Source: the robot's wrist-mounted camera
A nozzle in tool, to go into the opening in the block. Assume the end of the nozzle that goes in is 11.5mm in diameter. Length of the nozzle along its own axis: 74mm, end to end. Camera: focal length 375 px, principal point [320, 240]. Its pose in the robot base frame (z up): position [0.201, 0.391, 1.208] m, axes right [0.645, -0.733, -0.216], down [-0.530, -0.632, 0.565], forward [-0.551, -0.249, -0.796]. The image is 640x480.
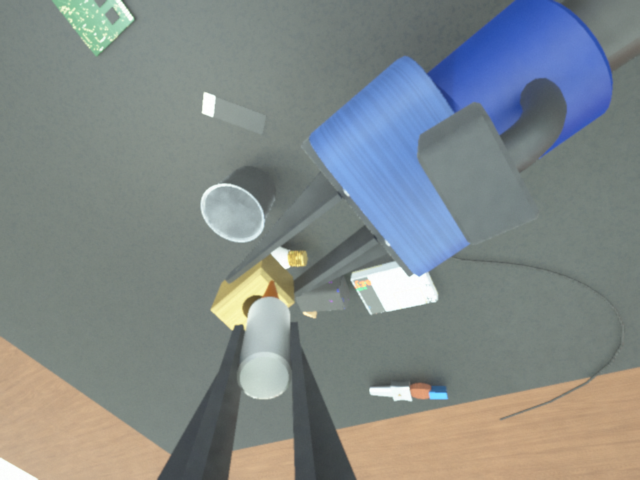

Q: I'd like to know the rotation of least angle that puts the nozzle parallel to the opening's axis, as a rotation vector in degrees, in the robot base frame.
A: [0, 0, 0]
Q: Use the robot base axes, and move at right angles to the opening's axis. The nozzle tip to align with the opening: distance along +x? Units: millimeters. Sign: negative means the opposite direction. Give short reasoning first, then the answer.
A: Move right ≈ -6.0 mm, along [0.50, -0.83, -0.25]
Move to the far side ≈ 22.8 mm, along [-0.74, -0.56, 0.37]
x: -6.0 × 0.5 + 22.8 × -0.74 = -19.9 mm
Answer: -19.9
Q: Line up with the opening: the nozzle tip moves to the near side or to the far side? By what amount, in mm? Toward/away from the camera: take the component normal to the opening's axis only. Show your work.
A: Tip at [271, 282], opening at [256, 308]
Gap along the axis ≈ 16.8 mm
Pushed straight in, it lands at [272, 270]
Its miss has a component of 39.5 px to the near side
Scale that way ≈ 1.73 px/mm
Offset = 39.5 / 1.73 = 22.8 mm
Answer: Far side, 22.8 mm
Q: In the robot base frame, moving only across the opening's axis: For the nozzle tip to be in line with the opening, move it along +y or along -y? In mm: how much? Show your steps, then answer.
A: Move right ≈ -6.0 mm, along [0.50, -0.83, -0.25]
Move to the far side ≈ 22.8 mm, along [-0.74, -0.56, 0.37]
y: -6.0 × -0.83 + 22.8 × -0.56 = -7.8 mm
Answer: -y, 7.8 mm
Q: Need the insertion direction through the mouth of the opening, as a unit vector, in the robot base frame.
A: [-0.44, 0.00, -0.90]
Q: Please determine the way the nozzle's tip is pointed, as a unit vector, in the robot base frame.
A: [-0.44, 0.00, -0.90]
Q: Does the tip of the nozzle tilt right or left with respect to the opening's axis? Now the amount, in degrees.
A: 0°
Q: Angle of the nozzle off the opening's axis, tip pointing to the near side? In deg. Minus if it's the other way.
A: 0
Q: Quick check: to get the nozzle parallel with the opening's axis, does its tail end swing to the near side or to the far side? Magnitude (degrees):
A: 0°
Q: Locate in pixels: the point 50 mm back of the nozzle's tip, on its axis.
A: [267, 335]
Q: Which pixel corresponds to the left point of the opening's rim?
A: [242, 306]
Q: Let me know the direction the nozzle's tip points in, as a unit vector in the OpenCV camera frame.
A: [-0.09, -0.27, 0.96]
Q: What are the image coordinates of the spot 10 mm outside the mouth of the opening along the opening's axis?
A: [255, 316]
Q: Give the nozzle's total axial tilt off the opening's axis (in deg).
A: 0°
